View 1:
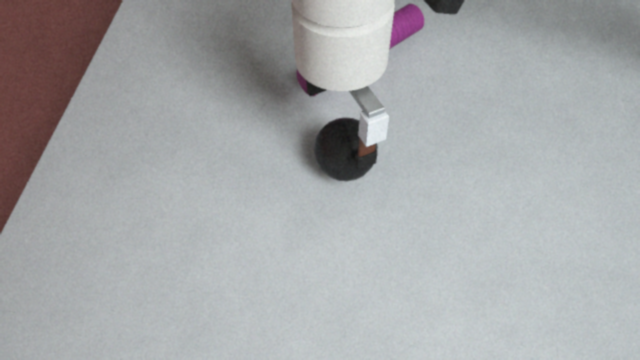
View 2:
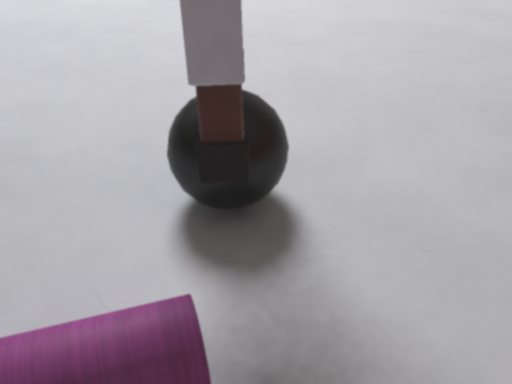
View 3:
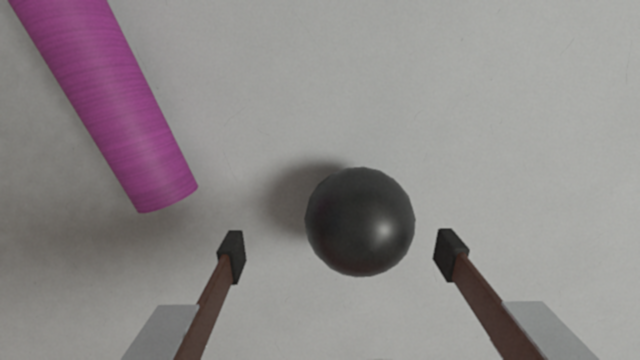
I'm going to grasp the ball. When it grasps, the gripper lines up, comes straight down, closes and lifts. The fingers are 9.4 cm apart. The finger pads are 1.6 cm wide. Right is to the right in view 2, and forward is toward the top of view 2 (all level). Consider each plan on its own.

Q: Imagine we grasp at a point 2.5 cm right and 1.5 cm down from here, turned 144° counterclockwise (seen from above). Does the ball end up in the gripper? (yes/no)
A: no

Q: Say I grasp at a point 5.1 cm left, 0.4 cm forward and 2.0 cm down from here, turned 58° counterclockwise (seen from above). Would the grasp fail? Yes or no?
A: Yes

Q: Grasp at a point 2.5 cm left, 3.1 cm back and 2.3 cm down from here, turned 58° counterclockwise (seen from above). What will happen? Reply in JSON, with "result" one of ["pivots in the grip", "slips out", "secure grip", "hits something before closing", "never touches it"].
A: {"result": "never touches it"}
